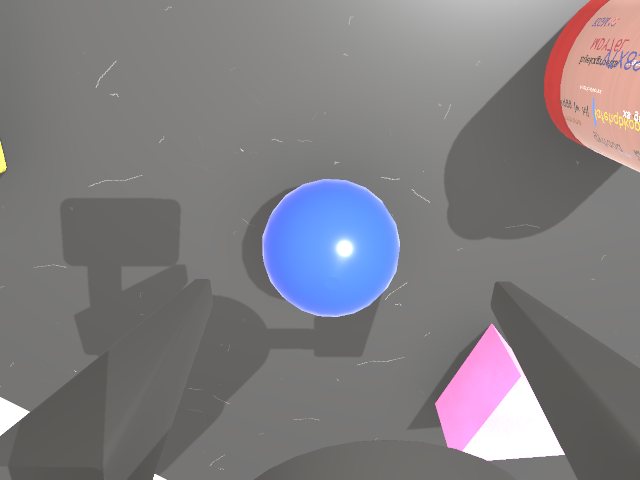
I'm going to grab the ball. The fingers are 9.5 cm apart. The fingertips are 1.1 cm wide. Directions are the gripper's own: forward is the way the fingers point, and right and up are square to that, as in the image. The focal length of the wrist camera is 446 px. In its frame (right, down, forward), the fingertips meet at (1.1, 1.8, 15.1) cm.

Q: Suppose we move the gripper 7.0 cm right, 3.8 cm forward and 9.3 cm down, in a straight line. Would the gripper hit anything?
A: No

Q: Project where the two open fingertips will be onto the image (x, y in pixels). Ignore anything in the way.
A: (384, 408) and (573, 409)

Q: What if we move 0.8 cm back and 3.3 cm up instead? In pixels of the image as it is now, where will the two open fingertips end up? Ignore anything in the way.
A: (193, 209) and (521, 211)

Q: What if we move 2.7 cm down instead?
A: (219, 353) and (479, 356)

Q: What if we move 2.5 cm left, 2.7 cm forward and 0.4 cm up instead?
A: (161, 246) and (405, 248)

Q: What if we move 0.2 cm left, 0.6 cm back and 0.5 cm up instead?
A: (199, 288) and (495, 290)

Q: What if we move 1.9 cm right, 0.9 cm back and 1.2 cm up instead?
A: (261, 273) and (569, 275)

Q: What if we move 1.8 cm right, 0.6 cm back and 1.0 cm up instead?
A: (259, 275) and (559, 278)

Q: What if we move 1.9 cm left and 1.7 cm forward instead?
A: (170, 266) and (424, 268)

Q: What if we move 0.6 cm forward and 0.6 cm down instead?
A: (217, 296) and (483, 298)
